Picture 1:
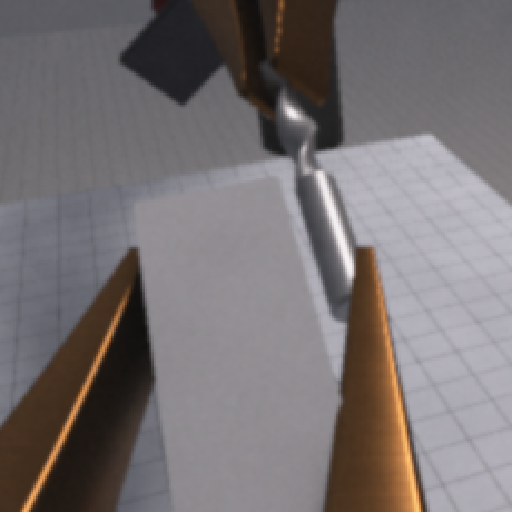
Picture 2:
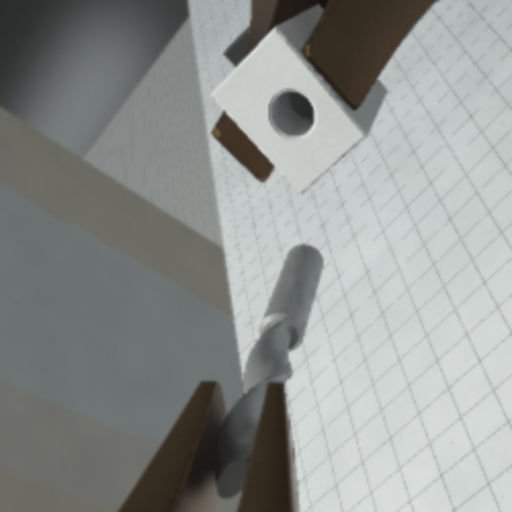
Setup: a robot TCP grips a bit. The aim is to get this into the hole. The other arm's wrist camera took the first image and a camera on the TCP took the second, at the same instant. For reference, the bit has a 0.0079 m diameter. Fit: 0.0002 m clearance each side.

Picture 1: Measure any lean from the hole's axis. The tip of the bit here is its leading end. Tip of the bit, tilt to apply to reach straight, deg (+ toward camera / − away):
-3.4°

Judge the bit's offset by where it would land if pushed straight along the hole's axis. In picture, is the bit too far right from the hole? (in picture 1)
Yes

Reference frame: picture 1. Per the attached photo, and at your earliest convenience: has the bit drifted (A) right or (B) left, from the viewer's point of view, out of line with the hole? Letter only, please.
A

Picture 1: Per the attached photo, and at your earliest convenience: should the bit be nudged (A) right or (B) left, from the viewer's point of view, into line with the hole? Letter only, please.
B

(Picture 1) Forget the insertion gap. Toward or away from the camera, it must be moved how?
Toward the camera
